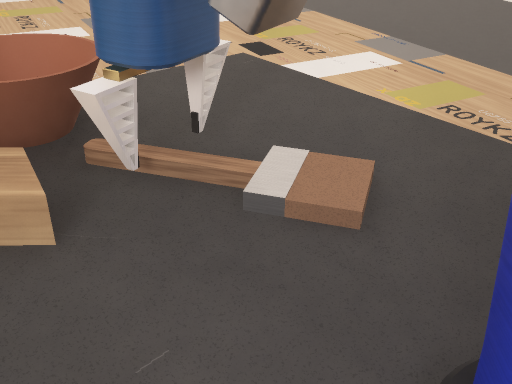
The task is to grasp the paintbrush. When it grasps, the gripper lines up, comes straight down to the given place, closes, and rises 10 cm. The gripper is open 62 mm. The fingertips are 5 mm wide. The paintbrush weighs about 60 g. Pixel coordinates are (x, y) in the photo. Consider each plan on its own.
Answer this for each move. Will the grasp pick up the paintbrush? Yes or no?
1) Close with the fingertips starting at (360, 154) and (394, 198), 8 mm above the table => No
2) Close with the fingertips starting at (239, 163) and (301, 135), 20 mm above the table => No
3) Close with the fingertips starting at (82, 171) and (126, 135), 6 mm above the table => Yes
